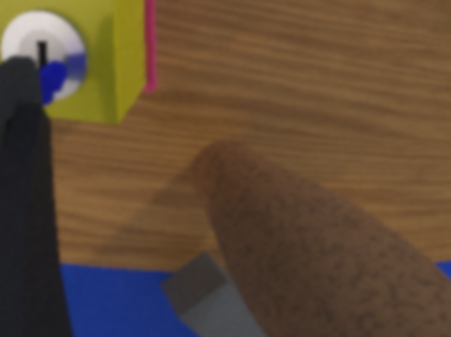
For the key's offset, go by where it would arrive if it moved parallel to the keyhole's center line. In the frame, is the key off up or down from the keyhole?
down
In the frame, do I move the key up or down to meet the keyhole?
up
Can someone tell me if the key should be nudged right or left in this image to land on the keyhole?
It should be nudged left.
